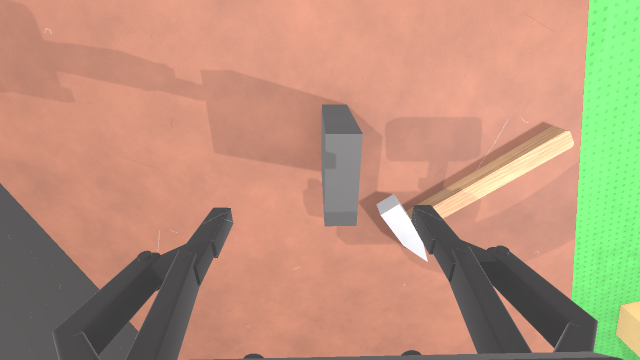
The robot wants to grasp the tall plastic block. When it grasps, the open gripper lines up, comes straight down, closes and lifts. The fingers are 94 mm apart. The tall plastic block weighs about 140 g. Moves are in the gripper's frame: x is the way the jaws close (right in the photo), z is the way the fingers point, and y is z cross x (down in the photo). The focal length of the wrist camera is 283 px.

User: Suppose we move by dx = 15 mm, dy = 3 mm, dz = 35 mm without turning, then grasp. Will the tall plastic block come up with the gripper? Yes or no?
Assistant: No

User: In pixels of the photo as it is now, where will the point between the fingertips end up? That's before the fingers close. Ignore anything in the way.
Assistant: (343, 189)
